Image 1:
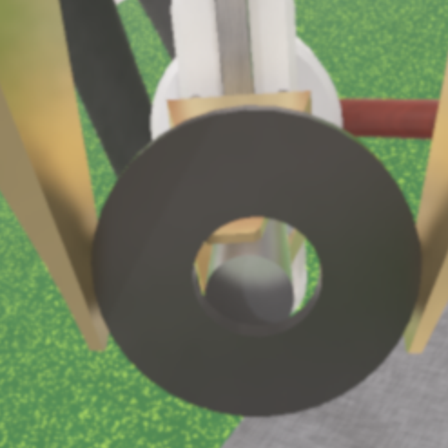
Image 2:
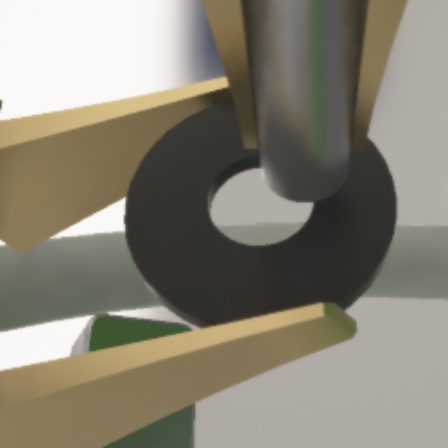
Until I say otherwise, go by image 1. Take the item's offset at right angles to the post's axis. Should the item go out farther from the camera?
Yes

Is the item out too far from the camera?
No

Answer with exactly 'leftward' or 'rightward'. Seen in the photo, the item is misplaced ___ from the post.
rightward

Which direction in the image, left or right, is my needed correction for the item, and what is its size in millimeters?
Left, 1.2 mm
